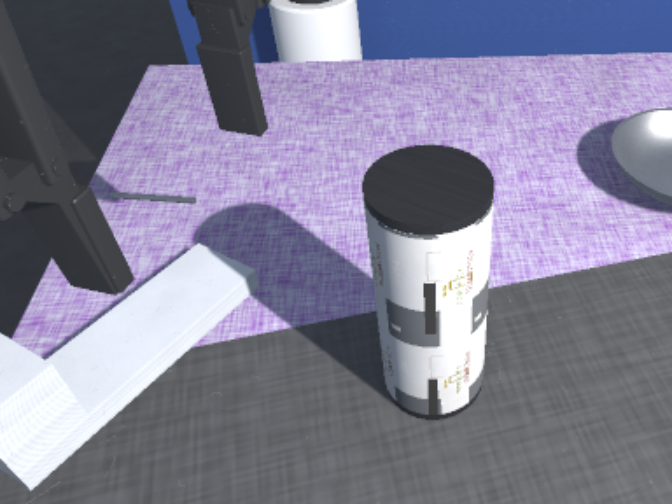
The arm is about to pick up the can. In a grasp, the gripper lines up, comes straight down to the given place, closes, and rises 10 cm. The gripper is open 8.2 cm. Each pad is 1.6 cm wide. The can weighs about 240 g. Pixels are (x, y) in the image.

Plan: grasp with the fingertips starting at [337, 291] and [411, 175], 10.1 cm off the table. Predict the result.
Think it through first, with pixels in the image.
Way in: clear.
The fingers overlap it by 3.3 cm from their tips.
They meet a corner or a slope.
That's too steep for friction to hold.
Answer: It slips out as the fingers close.
